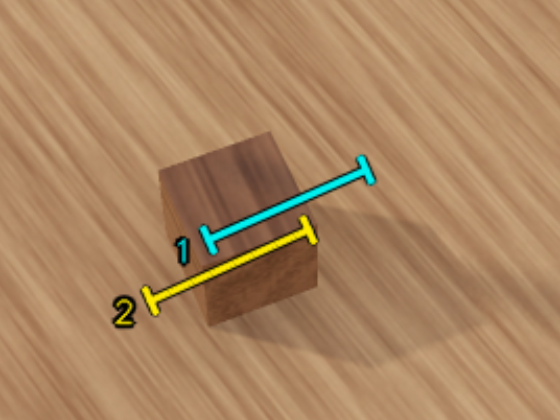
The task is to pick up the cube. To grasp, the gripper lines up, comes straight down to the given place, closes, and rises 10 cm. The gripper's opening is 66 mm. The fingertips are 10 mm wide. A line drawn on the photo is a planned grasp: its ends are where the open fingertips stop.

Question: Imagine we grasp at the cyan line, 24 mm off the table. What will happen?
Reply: A finger hits the cube on the way in.
